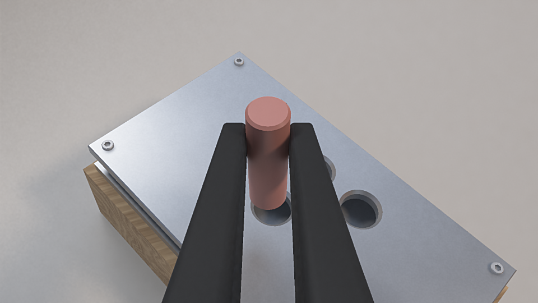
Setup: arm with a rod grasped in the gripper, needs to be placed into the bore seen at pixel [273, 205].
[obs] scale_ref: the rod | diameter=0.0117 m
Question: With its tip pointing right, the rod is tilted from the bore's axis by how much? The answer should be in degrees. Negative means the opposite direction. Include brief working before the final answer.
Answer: Tip at (267, 195)
30 mm back along its center line: (267, 134)
If it were straight, that would be at (277, 138)
The difference has a component of 9.9 px left
At about 3.76 px/mm, that's 9.9 / 3.76 = 2.6 mm
Its back end leans asin(2.6 / 30) = 5° that way, so its tip points right
=> 5
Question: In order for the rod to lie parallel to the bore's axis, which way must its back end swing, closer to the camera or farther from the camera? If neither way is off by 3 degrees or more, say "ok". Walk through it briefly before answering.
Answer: If it were straight, the rod would be seen about 30° from end-on
It's seen about 32° from end-on
Its back end leans 32 - 30 = 2° farther from the camera, so its tip points closer to the camera
=> ok
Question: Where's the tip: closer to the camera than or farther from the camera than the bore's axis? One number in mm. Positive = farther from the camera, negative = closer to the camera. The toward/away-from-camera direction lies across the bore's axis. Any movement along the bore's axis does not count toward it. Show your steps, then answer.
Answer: Tip at (267, 195), bore at (273, 205)
Gap along the axis ≈ 22.9 mm
Pushed straight in, it lands at (262, 227)
Its miss has a component of 23.4 px closer to the camera
Scale that way ≈ 2.49 px/mm
Offset = 23.4 / 2.49 = 9.4 mm
=> -9.4
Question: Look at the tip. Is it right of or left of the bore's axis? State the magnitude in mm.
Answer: left, 2.4 mm
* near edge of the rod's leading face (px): (265, 208)
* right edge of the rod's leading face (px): (283, 197)
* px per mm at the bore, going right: 2.8
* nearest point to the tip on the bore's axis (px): (279, 171)
